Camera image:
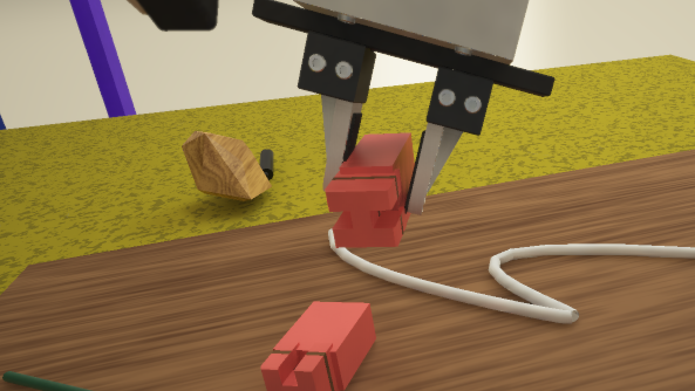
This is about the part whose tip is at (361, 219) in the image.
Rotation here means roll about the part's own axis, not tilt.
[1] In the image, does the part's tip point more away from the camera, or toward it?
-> Toward
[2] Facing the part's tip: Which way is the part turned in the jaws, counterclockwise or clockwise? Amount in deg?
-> 18° counterclockwise
